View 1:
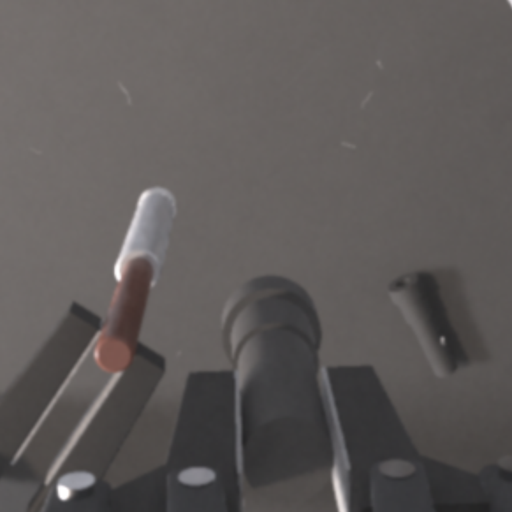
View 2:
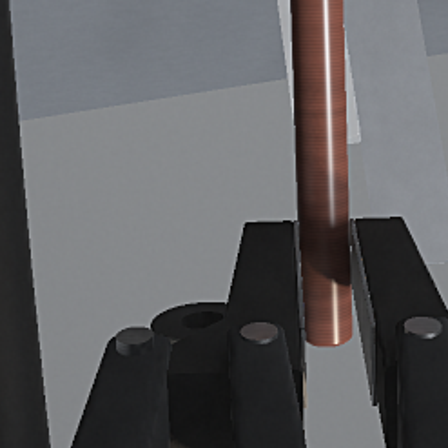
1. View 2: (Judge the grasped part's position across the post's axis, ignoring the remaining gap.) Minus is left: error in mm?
-21.5 mm

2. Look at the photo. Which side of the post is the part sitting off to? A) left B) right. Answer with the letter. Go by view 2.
A

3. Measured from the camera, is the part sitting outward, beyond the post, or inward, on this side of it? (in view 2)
Outward

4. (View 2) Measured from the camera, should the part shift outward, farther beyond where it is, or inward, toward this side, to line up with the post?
Inward
